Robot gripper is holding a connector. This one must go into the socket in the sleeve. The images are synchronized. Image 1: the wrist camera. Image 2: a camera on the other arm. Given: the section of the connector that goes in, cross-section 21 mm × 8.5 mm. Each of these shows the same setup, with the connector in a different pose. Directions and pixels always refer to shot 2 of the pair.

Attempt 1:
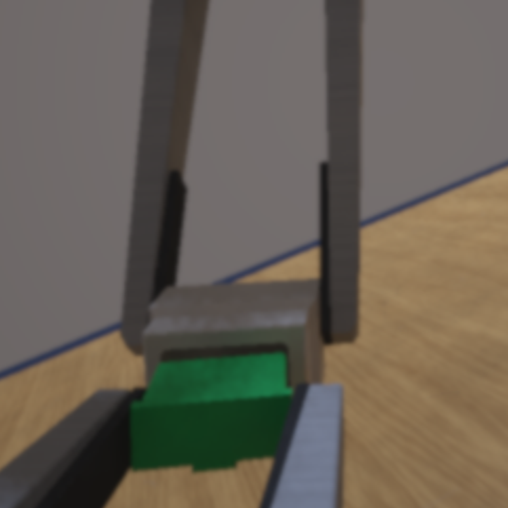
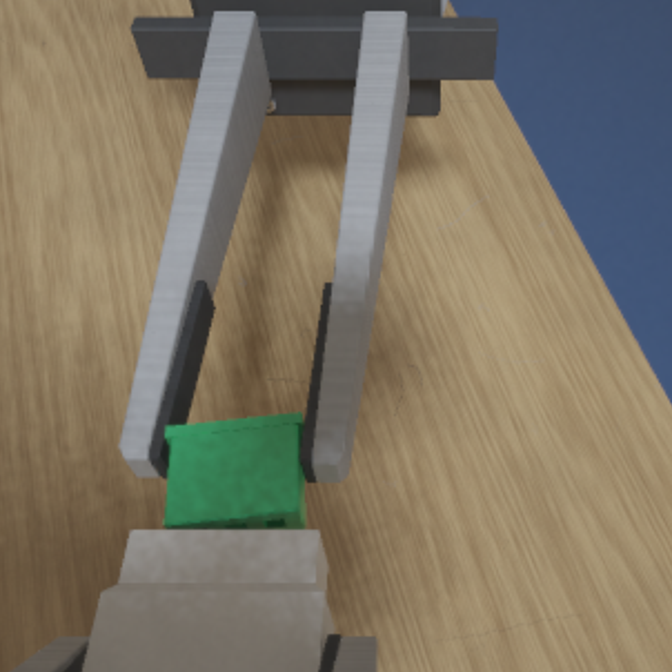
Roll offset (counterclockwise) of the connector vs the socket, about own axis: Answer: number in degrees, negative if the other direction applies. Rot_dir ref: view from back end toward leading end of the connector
-1

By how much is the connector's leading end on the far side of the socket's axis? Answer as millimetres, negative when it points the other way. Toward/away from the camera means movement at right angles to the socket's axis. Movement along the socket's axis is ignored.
0

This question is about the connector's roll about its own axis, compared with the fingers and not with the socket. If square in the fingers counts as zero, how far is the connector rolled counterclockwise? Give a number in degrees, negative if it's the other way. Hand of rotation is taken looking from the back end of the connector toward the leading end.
0

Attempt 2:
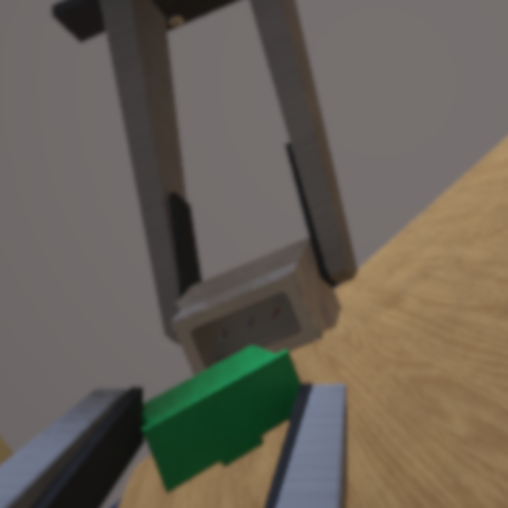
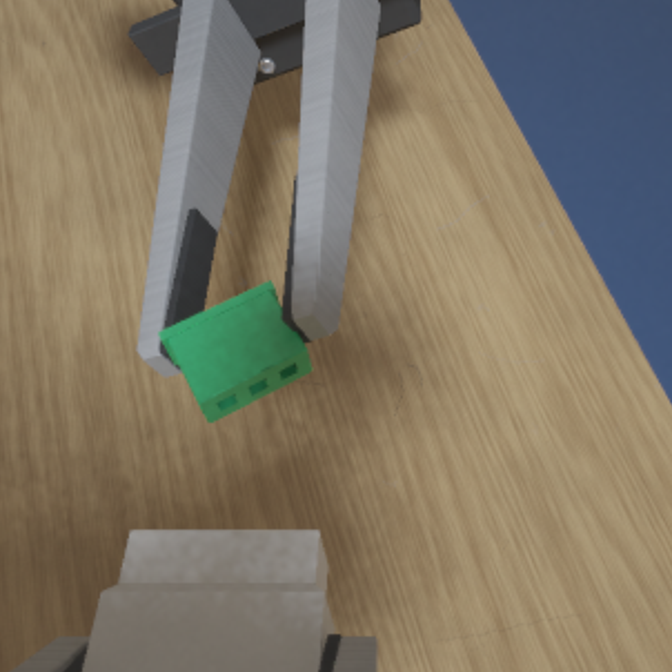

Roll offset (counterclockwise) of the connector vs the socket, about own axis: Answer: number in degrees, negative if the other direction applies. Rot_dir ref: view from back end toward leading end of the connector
-2

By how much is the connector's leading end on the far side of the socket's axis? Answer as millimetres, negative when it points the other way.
0

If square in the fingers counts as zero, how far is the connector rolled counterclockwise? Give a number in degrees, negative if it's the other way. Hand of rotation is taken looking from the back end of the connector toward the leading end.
23

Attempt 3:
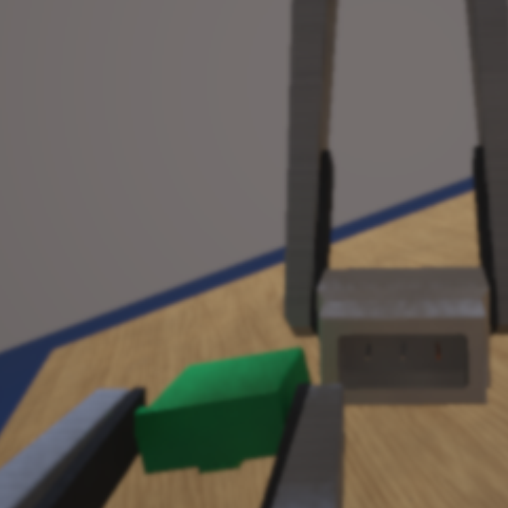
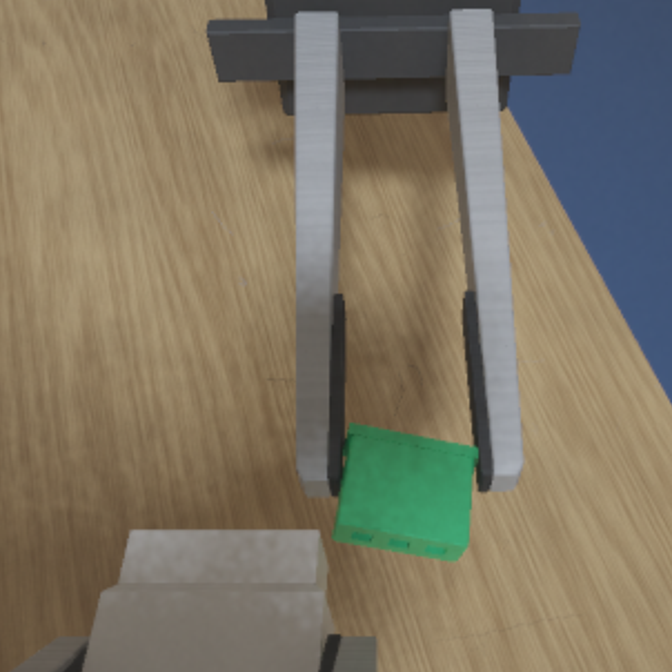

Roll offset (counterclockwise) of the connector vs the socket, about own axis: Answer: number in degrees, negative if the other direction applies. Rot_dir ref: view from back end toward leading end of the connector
11

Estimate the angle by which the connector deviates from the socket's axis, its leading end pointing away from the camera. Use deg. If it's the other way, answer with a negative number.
1

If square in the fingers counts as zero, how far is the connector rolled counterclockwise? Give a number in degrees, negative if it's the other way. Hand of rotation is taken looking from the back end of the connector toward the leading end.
11

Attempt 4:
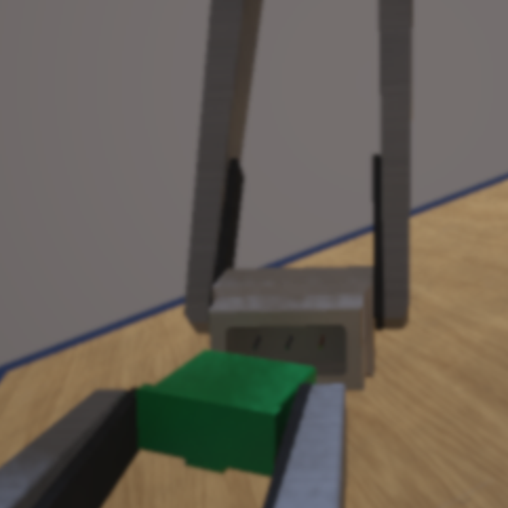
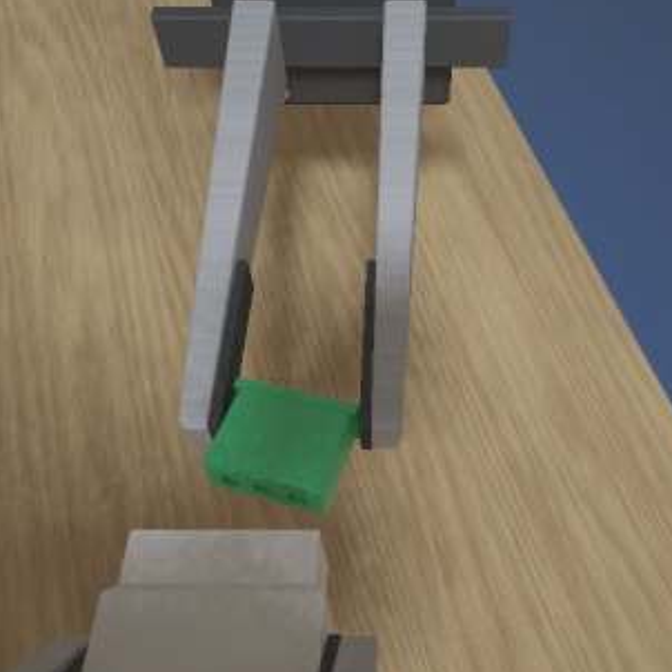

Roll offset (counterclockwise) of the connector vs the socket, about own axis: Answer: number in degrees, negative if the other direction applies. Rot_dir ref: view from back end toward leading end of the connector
-3

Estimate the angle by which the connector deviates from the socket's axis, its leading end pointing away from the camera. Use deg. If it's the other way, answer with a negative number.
4

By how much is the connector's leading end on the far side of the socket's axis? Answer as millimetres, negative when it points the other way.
1

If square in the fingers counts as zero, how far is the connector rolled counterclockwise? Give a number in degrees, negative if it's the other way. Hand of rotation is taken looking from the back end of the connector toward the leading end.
-3

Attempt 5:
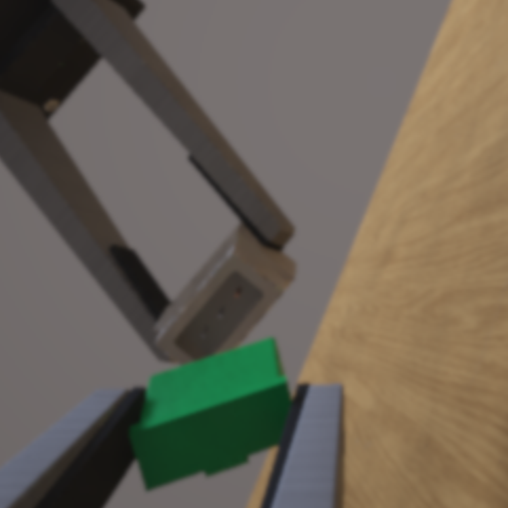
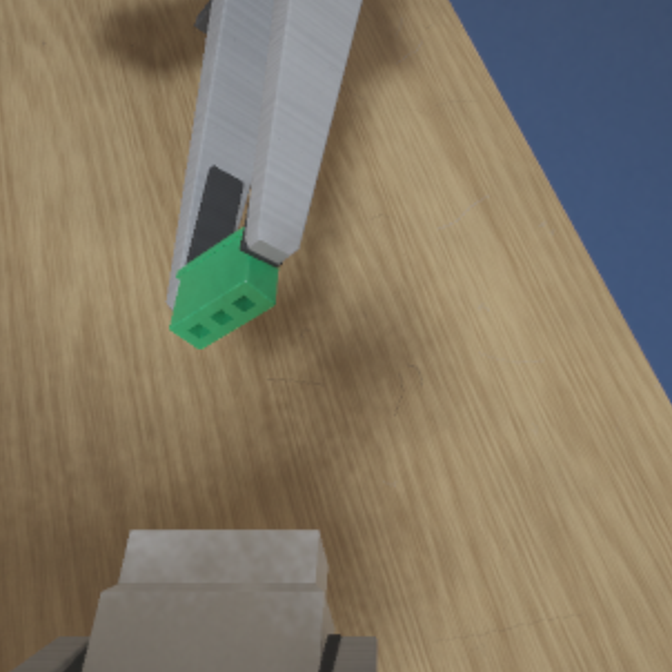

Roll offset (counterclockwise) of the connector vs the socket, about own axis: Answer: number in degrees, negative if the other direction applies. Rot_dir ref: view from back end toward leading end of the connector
-36

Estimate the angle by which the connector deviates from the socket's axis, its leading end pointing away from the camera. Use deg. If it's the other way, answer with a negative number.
-7

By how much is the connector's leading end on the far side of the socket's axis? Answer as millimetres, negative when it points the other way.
3

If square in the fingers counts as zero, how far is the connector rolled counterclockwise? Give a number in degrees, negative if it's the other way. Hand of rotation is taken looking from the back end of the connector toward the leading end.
12
